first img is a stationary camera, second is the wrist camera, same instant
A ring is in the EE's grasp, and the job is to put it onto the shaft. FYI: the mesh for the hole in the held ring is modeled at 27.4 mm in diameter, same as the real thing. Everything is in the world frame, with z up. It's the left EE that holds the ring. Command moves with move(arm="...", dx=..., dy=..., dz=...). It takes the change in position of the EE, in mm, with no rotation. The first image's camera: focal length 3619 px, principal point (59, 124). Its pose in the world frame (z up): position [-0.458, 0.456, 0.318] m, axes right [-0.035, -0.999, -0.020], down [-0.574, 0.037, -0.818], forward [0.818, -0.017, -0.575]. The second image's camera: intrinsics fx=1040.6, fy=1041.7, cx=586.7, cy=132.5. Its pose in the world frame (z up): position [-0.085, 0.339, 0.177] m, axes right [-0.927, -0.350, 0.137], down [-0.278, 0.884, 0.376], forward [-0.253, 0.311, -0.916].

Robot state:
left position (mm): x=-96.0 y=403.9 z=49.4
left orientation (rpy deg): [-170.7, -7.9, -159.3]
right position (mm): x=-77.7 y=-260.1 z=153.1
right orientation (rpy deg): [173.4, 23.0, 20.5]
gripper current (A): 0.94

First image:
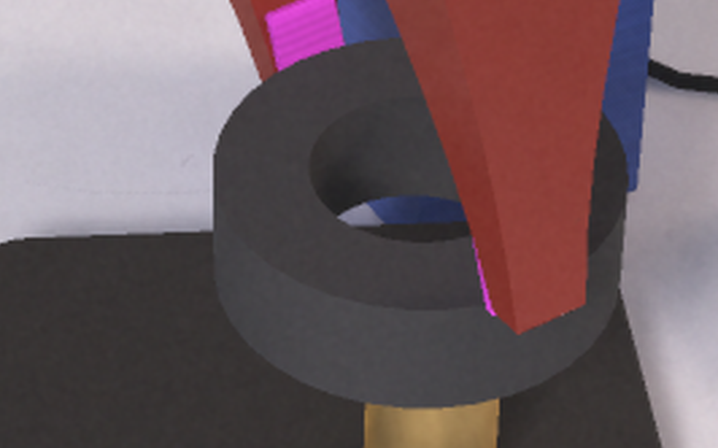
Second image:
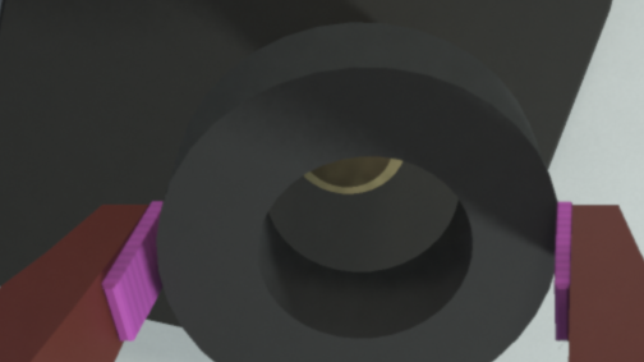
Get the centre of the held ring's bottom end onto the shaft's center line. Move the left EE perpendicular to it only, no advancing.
move(arm="left", dx=4.1, dy=-3.5, dz=0.0)
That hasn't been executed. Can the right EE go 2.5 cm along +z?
move(arm="right", dx=0.0, dy=0.0, dz=25.0)
